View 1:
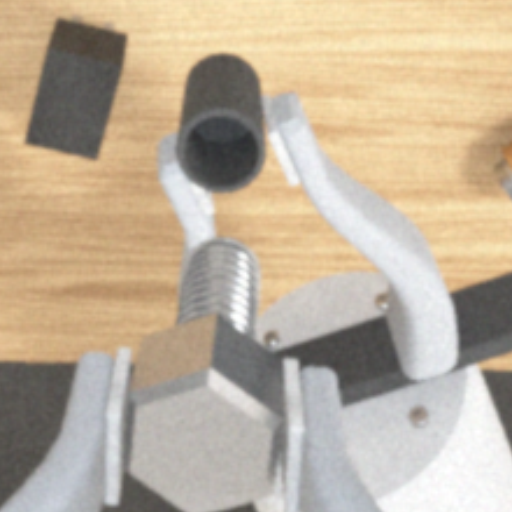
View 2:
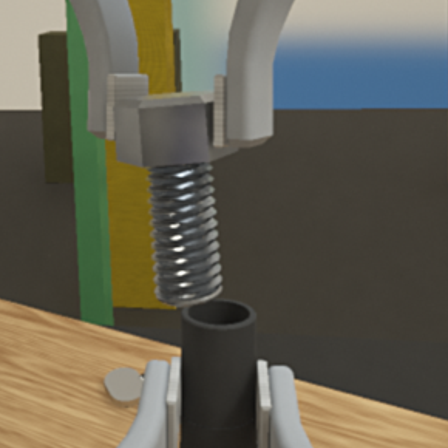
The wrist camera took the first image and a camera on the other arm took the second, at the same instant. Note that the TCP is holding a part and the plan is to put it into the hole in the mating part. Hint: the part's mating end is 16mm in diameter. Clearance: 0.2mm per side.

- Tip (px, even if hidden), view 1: (223,268)
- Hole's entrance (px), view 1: (221,152)
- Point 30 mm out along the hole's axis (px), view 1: (219,226)
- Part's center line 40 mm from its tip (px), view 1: (203,423)
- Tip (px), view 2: (189,293)
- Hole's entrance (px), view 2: (218,312)
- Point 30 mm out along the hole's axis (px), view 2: (218,193)
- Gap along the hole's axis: 11 mm
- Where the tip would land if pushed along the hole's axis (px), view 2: (188,343)
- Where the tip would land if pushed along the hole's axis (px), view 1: (224,239)

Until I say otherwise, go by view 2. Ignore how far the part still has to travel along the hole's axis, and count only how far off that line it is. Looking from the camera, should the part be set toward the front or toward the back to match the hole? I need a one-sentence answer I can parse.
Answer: It should be set toward the back.

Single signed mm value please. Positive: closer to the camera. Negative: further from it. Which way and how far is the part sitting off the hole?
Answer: 19

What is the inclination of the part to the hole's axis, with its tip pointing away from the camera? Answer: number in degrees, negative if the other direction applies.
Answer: 2

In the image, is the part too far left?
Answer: Yes

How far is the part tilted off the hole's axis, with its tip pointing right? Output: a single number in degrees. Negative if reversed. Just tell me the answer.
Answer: 5

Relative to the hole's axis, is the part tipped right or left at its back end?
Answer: Left

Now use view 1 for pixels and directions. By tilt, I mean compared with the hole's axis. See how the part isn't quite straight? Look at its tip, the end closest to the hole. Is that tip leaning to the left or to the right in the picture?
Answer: Right

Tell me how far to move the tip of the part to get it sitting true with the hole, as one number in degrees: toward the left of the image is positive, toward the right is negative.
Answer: 4°
